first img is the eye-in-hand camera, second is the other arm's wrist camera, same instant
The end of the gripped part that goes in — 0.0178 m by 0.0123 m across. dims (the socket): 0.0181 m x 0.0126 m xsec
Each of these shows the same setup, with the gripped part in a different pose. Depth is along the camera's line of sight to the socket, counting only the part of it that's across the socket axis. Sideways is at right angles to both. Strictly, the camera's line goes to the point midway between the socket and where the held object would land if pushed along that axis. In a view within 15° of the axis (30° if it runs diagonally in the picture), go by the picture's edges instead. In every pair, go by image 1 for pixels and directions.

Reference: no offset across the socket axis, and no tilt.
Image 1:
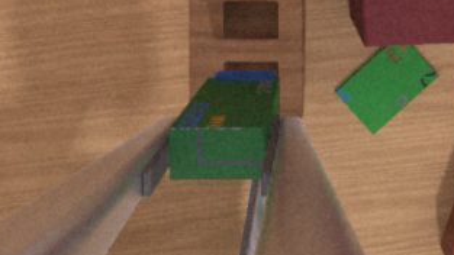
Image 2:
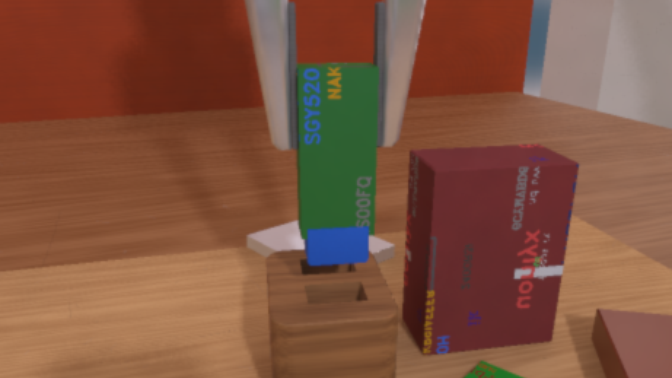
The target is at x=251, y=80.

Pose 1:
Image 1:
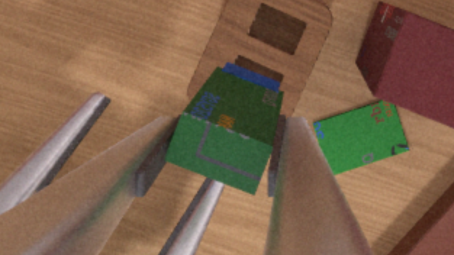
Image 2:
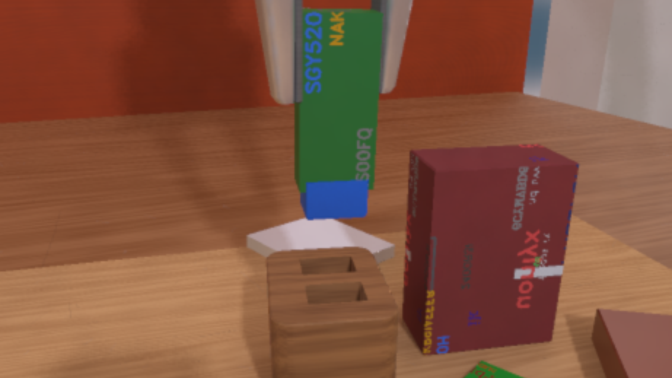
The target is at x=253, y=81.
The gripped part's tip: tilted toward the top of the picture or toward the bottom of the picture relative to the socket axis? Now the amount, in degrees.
3.2° up
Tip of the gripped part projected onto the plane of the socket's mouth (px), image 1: x=254, y=75

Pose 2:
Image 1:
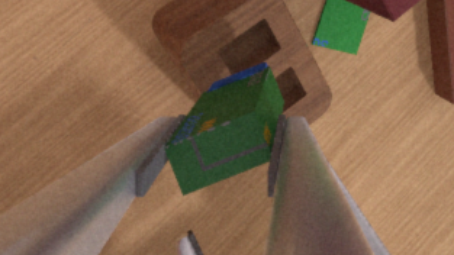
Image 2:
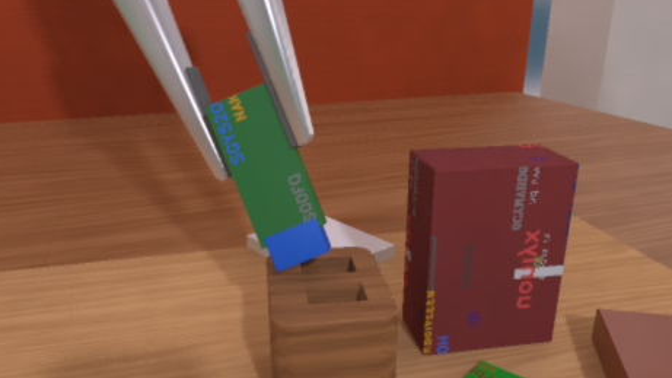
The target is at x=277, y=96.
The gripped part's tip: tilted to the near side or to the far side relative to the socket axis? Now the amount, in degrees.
25.3° to the far side
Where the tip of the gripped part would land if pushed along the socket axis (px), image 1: x=239, y=83

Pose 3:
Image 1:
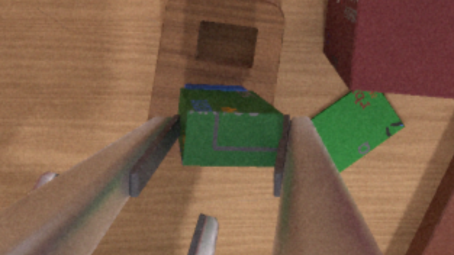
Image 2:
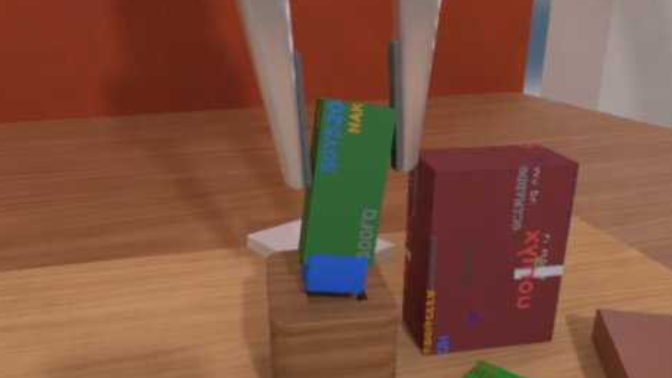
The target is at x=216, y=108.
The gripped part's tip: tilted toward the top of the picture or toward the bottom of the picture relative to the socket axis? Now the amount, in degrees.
4.9° down
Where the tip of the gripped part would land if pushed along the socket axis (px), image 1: x=213, y=103

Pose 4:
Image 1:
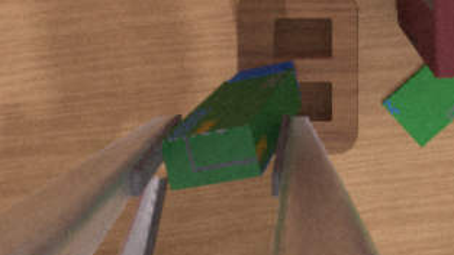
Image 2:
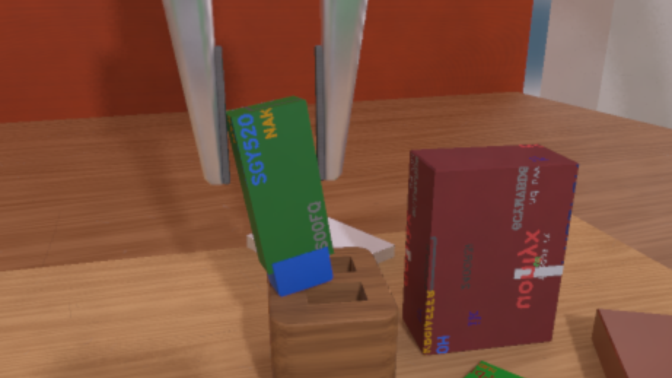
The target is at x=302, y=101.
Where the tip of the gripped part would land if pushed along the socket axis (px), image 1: x=270, y=83

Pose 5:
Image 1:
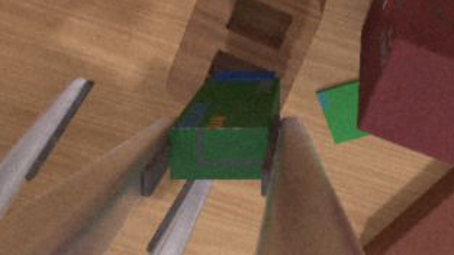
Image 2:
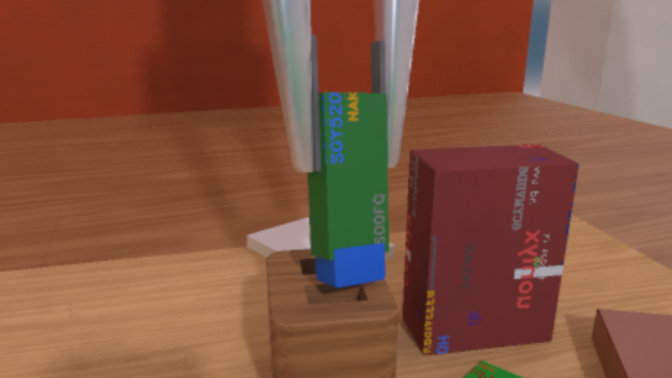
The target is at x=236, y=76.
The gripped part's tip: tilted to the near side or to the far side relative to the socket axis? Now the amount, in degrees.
13.6° to the far side
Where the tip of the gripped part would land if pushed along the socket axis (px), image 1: x=249, y=83
